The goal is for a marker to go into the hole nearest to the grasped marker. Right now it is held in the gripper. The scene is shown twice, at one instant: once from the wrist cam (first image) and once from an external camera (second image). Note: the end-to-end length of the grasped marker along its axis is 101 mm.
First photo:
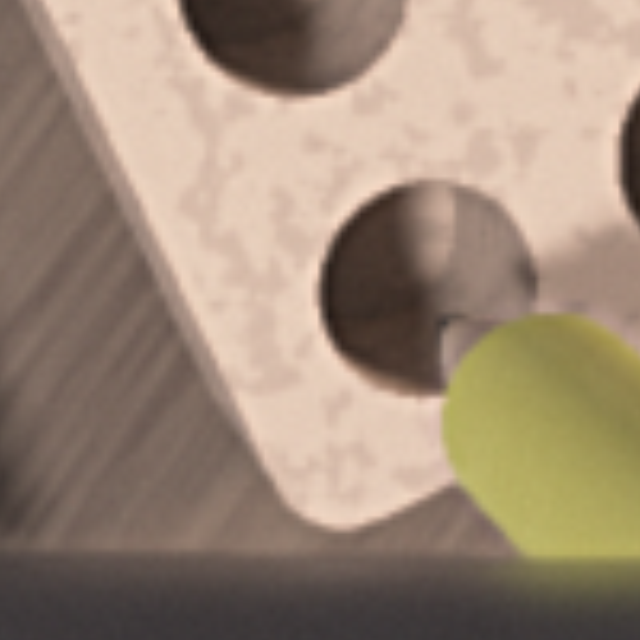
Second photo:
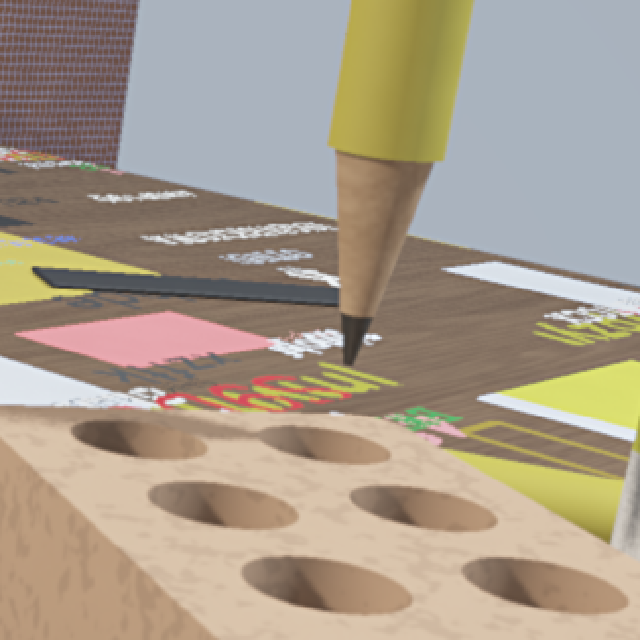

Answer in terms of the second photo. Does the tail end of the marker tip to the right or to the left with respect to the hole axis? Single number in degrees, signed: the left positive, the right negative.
0.0
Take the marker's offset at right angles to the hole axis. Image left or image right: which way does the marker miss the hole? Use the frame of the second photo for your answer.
Image right
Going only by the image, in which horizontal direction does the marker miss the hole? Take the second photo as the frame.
Rightward
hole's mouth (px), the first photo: [428, 290]
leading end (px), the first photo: [446, 322]
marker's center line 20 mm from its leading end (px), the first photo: [518, 391]
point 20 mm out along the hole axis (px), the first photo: [496, 352]
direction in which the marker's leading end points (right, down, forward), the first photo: [-0.38, -0.32, 0.87]
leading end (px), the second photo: [348, 365]
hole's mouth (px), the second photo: [323, 444]
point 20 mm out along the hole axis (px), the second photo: [349, 293]
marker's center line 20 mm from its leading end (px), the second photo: [375, 209]
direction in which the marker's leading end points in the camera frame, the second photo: [-0.11, 0.94, 0.31]
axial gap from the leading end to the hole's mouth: 11 mm
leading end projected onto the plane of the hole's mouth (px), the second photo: [334, 446]
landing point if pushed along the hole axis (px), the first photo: [411, 290]
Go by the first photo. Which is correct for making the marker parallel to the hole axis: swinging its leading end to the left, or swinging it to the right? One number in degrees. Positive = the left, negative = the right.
0.0
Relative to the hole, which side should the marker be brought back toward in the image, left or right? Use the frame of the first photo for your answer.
Right
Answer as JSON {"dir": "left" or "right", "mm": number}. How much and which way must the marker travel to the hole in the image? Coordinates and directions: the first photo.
{"dir": "right", "mm": 1}
